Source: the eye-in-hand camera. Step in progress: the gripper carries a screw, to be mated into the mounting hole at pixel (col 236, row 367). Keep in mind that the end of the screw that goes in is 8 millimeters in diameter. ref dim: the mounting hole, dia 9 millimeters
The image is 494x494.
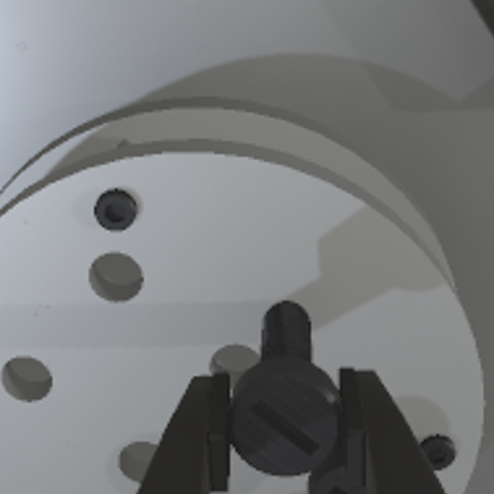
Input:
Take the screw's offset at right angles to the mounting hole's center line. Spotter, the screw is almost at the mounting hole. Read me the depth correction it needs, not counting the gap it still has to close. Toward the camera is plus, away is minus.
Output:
-8.8 mm
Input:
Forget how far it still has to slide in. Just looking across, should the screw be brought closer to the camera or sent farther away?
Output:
farther away
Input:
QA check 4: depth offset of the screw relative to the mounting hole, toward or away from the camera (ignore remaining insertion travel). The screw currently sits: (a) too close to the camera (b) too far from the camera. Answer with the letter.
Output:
a
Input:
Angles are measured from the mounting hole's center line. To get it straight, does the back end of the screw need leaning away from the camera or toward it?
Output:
Away from the camera
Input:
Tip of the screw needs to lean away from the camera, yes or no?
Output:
No
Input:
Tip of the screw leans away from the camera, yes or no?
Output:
Yes
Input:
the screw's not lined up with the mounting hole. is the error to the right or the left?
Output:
to the right
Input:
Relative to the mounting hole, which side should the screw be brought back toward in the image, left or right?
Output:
Left
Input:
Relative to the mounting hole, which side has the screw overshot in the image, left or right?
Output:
Right
